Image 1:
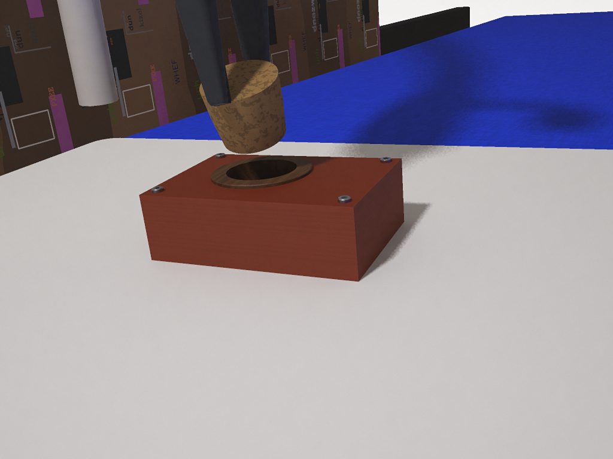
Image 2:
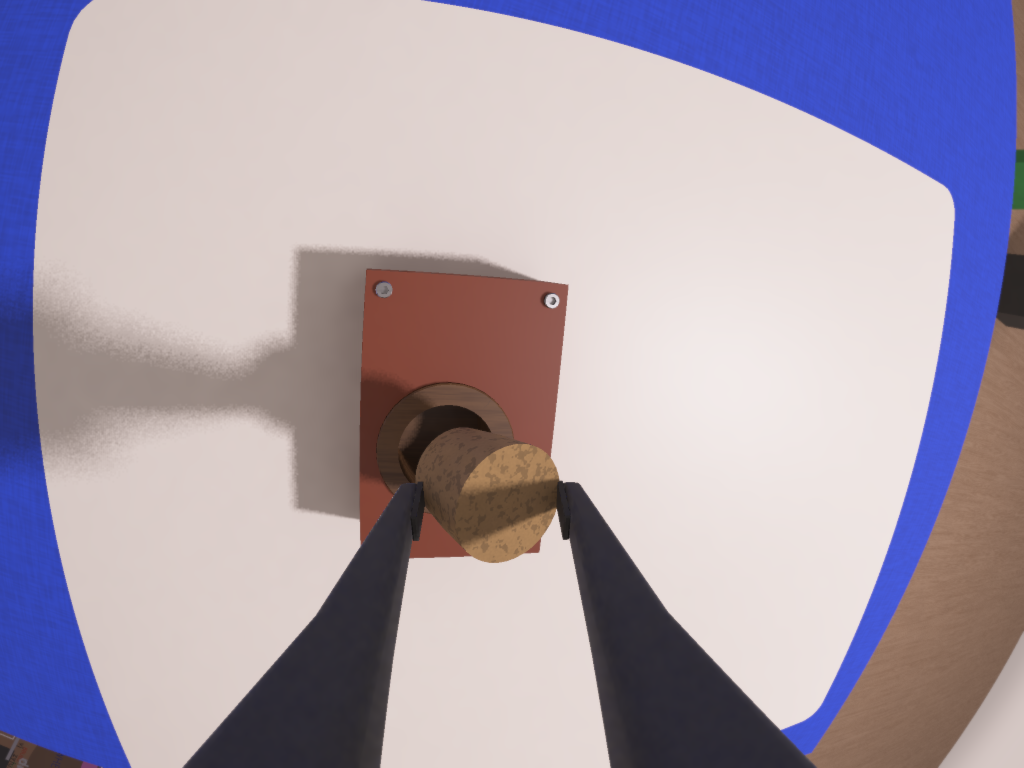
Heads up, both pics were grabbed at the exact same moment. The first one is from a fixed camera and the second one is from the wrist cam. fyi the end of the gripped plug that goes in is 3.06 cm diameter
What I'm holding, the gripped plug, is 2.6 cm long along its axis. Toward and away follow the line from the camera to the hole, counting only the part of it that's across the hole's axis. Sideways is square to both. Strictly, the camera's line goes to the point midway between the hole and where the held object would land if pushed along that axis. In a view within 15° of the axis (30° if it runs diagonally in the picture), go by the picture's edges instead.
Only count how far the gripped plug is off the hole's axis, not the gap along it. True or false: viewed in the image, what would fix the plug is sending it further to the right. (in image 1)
True
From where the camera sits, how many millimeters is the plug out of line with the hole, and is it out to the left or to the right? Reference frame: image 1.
1 mm, to the left
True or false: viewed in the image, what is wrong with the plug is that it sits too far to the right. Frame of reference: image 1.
False
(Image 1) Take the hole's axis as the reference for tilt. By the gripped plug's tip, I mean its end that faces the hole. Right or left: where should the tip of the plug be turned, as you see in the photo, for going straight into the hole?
left
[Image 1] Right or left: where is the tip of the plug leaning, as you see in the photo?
right
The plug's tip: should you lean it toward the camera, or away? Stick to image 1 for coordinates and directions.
toward
